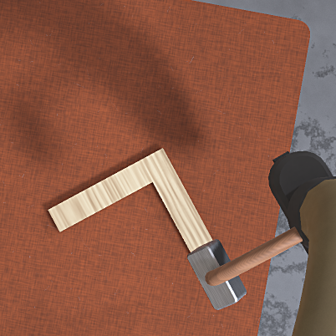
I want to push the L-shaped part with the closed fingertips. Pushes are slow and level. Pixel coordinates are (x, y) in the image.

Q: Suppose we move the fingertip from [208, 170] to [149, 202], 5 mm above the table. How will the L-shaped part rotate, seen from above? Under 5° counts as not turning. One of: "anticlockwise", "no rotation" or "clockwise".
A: no rotation

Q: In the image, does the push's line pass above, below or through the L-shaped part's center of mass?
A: Through it

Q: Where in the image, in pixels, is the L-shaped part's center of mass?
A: [146, 205]

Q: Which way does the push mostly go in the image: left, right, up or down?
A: left
